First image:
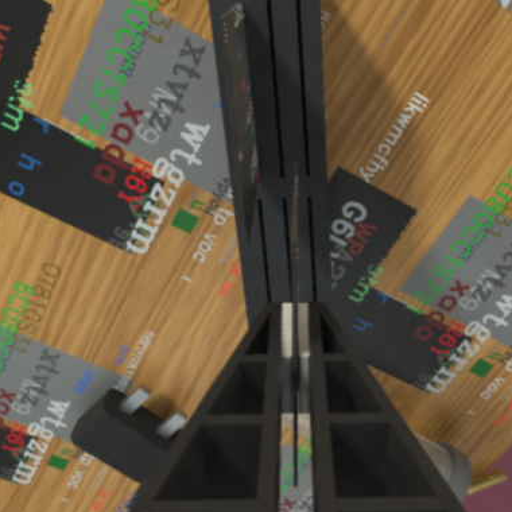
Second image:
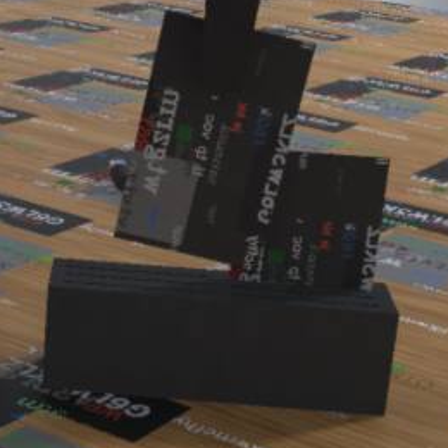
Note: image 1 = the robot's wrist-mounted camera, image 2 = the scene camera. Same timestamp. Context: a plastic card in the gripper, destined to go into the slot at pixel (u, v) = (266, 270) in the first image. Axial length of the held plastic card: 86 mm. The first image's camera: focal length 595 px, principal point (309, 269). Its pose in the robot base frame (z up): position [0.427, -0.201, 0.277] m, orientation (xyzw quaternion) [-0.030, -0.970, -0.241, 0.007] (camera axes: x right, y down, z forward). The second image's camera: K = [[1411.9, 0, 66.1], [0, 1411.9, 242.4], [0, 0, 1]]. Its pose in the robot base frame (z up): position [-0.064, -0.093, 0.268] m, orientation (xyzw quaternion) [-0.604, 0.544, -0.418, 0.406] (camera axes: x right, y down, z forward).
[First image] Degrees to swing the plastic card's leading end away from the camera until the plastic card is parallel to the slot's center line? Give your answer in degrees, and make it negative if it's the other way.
-8
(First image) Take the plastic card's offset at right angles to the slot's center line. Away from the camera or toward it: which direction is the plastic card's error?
Toward the camera.
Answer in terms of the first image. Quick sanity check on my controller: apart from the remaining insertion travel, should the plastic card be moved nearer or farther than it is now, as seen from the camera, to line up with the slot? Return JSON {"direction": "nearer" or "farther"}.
{"direction": "farther"}
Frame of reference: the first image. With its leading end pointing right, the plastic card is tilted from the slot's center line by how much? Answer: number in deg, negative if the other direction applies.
1
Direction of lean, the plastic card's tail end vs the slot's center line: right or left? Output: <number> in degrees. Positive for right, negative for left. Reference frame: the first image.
-1
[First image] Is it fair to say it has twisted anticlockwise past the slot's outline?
No
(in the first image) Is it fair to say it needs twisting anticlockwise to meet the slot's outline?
Yes
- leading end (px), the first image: (296, 242)
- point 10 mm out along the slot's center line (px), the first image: (265, 283)
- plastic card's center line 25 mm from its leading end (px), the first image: (296, 267)
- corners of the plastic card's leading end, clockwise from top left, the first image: (294, 164), (297, 164), (298, 313), (295, 313)
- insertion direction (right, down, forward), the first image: [-0.03, -0.47, 0.88]
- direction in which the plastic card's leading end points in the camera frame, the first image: [-0.02, -0.34, 0.94]
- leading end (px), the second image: (184, 253)
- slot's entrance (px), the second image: (137, 271)
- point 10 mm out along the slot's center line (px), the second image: (139, 246)
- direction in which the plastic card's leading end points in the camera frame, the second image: [-0.20, 0.93, 0.32]
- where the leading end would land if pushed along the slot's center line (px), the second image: (181, 285)
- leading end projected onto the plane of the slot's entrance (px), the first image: (296, 226)
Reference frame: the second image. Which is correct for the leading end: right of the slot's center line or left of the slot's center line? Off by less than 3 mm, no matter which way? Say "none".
right
